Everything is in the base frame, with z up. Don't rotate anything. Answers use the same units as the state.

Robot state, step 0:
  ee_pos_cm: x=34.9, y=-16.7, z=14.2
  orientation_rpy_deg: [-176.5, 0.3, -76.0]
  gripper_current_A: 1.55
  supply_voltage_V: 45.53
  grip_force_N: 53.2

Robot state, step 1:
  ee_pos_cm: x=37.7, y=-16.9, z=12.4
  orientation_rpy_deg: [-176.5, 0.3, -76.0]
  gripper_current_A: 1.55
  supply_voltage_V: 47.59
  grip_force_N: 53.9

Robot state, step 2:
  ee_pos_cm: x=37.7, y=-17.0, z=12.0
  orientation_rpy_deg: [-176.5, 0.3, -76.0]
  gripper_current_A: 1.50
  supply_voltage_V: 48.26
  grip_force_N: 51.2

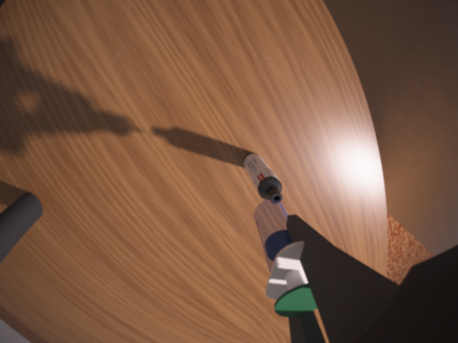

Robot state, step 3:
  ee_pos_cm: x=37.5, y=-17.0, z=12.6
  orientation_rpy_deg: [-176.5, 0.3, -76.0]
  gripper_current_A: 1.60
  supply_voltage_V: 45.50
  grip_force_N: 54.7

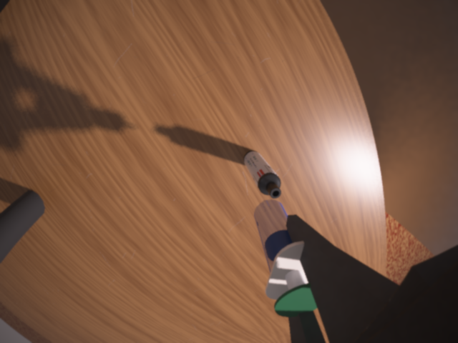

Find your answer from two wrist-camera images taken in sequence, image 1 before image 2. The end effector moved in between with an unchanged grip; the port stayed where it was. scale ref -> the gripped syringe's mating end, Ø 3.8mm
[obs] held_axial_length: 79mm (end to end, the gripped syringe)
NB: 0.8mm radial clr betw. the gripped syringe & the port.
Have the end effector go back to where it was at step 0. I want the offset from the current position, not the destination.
x=-2.6, y=0.3, z=1.6
